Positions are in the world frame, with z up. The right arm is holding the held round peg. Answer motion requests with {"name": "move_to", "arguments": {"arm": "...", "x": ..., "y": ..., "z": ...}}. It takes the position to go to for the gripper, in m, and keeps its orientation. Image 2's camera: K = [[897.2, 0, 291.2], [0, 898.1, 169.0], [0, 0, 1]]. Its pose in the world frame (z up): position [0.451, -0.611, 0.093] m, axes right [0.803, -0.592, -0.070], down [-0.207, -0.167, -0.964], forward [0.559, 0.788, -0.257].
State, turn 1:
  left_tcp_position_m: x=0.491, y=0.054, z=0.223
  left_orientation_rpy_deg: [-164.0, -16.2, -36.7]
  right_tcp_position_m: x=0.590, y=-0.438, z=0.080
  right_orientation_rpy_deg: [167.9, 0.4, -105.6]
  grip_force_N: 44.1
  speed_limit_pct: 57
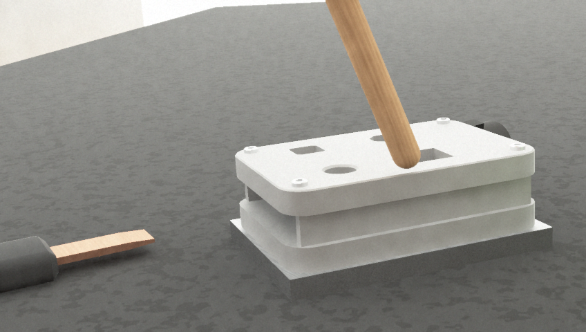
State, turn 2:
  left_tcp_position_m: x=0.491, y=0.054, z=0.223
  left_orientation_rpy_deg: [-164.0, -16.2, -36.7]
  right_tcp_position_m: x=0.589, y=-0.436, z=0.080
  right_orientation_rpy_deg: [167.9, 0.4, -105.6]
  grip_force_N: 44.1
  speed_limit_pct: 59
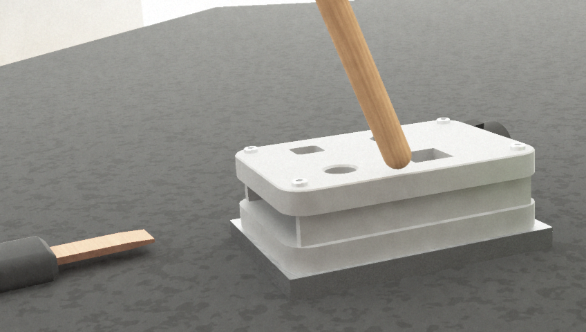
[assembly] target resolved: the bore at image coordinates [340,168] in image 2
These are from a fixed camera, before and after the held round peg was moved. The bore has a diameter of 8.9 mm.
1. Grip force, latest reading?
44.1 N
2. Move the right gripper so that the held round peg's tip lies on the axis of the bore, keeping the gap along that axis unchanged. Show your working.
Now at x=0.589, y=-0.436, z=0.080
Move by x=-0.007, y=0.017, z=0.000
x: 0.589 - 0.007 = 0.582
y: -0.436 + 0.017 = -0.419
z: 0.080 + 0.000 = 0.080
Answer: {"name": "move_to", "arguments": {"arm": "right", "x": 0.582, "y": -0.419, "z": 0.080}}
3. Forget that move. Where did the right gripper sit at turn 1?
x=0.590, y=-0.438, z=0.080
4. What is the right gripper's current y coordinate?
-0.436 m
